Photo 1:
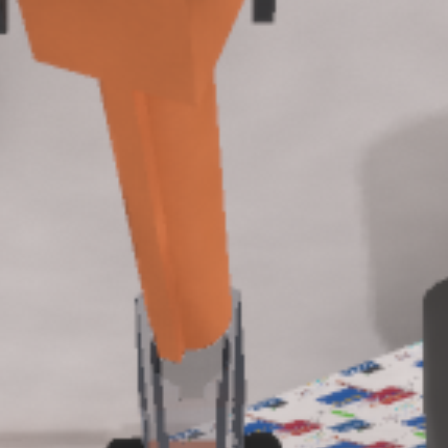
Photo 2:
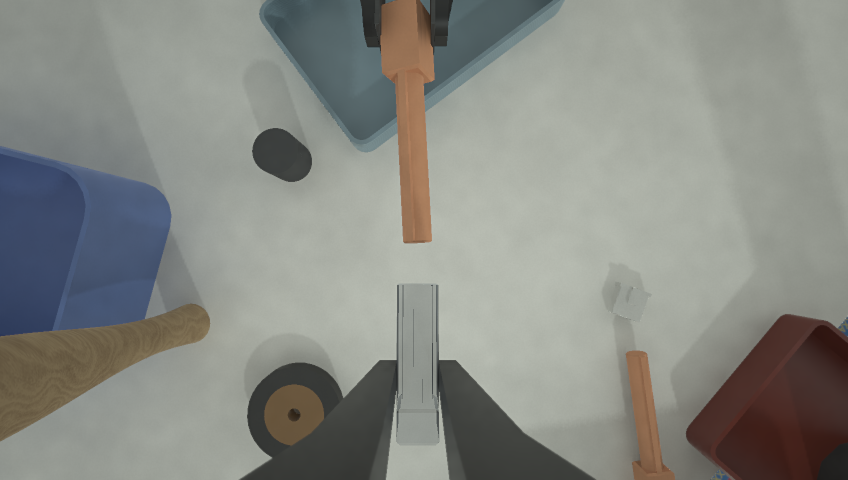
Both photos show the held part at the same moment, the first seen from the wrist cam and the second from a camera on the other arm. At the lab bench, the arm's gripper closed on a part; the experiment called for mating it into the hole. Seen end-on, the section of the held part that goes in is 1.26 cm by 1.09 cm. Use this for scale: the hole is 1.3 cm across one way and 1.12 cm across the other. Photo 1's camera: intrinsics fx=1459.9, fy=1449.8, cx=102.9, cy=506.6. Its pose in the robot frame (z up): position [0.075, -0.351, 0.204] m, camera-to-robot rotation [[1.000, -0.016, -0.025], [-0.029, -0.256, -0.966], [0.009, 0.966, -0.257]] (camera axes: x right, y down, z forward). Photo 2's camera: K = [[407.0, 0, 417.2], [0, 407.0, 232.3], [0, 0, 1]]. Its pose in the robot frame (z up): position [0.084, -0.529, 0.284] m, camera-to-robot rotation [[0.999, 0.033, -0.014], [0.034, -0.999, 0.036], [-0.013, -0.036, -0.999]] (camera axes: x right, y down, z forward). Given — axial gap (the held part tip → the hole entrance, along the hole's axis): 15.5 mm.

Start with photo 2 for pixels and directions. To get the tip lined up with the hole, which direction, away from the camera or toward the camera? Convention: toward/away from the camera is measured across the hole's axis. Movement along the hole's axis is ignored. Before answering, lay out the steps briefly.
Photo 2: tip at [417, 242], hole at [417, 284]
Photo 1: tip at [189, 313], hole at [190, 348]
Let g be the gap along the axis, d the offset away from photo 2's camera, and s the offset to the right in photo 2
s ≈ 0.0 mm
In photo 2 it looks 15.4 mm out along the axis: 1.0 g + 0.03 d = 15.4
In photo 1 it looks 4.5 mm out along the axis: 0.41 g + 0.91 d + 0.02 s = 4.5
Solving: g = 15.5 mm, d = -2.0 mm
So: away

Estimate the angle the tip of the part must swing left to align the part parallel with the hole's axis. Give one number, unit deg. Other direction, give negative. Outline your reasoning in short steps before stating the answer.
Tip at [417, 242]
50 mm back along its center line: [410, 112]
If it were straight, that would be at [417, 113]
The difference has a component of 6.7 px left
At about 2.61 px/mm, that's 6.7 / 2.61 = 2.6 mm
Its back end leans asin(2.6 / 50) = 3° that way, so its tip points right
So: 3

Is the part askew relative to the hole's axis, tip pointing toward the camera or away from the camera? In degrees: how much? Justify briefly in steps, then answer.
If it were straight, the part would be seen about 94° from end-on
It's seen about 93° from end-on
Its back end leans 94 - 93 = 1° toward the camera, so its tip points away from the camera
So: 1° away

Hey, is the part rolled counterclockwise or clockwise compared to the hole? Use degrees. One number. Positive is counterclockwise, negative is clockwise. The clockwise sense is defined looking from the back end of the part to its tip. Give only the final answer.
-24
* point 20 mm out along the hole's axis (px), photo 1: [188, 283]
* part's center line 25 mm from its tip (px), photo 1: [177, 222]
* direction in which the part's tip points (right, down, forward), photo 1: [0.11, 0.29, 0.95]
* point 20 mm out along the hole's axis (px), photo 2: [417, 231]
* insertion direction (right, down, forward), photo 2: [0.00, 1.00, -0.10]
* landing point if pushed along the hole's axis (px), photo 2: [417, 284]
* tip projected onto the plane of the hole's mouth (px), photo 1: [190, 362]

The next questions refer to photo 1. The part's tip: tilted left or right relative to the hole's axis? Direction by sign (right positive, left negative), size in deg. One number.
3

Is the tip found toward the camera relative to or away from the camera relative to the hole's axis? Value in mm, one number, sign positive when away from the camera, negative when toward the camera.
-2.1

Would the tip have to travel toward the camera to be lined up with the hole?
no
